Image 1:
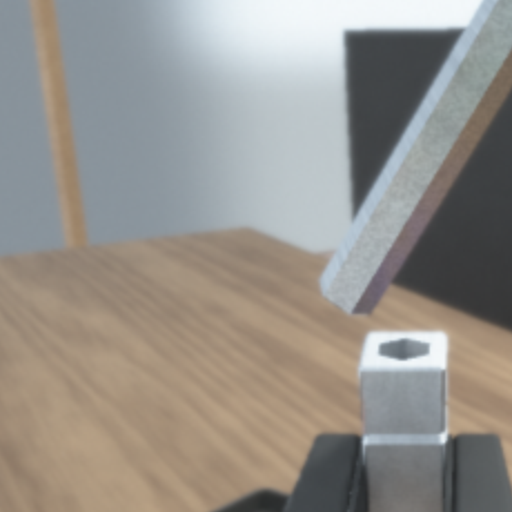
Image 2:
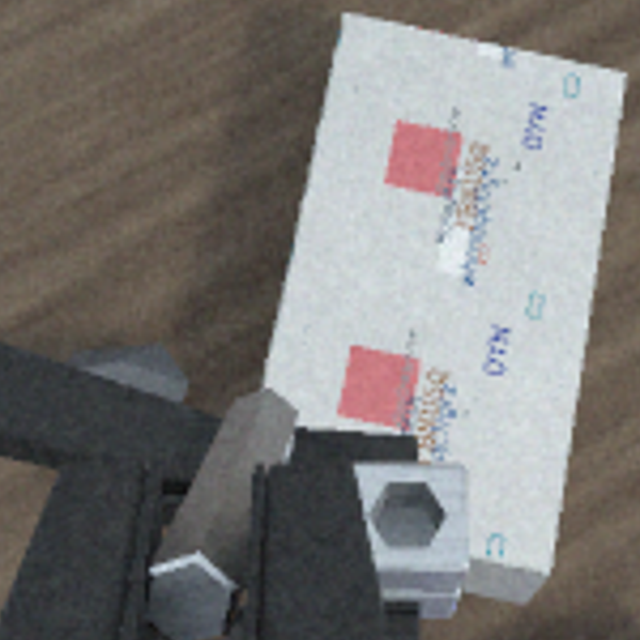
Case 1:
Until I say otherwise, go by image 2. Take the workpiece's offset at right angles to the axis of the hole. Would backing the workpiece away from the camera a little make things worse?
Yes
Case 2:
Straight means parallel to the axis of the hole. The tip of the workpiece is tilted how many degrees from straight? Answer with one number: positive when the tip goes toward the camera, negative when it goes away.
-31°
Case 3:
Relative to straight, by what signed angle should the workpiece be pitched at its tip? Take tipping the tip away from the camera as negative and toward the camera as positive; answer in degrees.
+31°
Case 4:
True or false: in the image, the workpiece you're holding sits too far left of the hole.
True
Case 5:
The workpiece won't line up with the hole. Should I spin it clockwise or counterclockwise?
Spin it 18° clockwise.
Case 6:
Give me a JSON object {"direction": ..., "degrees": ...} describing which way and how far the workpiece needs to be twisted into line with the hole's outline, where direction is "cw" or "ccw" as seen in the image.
{"direction": "cw", "degrees": 18}
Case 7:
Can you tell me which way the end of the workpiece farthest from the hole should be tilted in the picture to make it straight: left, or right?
Right
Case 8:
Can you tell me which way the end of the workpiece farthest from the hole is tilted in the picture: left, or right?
Left
